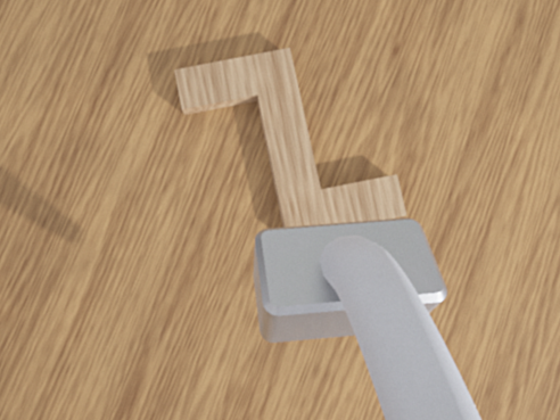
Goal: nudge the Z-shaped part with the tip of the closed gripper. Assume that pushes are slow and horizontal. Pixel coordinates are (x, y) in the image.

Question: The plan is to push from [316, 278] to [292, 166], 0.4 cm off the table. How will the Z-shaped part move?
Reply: It slides along with almost no turn.
